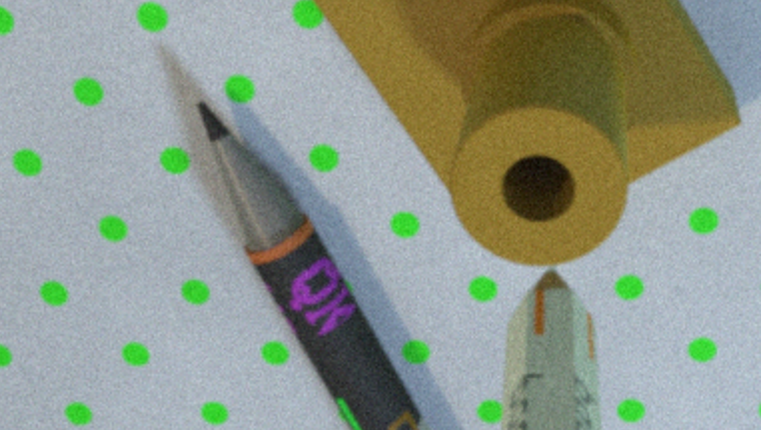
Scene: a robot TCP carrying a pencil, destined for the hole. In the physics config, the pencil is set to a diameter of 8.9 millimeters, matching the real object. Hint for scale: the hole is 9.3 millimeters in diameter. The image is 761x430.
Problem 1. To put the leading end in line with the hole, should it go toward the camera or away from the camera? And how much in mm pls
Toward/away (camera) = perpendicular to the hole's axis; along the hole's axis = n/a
1.4 mm away
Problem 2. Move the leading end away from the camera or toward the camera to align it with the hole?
Away
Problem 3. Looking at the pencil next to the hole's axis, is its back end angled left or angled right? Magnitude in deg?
2° right
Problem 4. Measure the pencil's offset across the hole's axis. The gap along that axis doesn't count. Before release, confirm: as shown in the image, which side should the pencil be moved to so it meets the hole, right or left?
Left
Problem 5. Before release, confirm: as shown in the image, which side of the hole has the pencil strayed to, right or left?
Right
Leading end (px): (551, 270)
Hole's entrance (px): (538, 188)
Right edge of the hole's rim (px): (575, 192)
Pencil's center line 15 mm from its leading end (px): (551, 344)
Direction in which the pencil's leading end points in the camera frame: [0.00, -0.37, 0.93]
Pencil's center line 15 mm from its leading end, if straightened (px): (545, 346)
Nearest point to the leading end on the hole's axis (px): (528, 280)
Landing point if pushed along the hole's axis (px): (558, 180)
